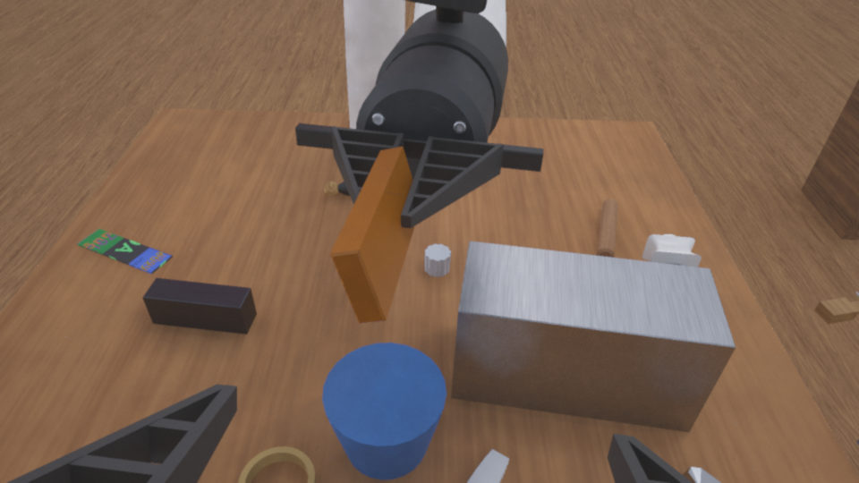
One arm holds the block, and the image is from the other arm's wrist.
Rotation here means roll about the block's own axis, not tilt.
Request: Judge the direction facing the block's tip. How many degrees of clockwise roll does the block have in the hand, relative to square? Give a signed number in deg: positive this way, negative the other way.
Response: -16.9

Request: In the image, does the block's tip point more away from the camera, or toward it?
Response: toward

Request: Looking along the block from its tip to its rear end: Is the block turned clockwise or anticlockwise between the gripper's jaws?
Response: anticlockwise

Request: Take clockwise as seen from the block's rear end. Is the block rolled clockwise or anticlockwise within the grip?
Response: clockwise

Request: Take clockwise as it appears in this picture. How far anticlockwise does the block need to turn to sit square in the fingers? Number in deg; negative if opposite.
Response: -16.9
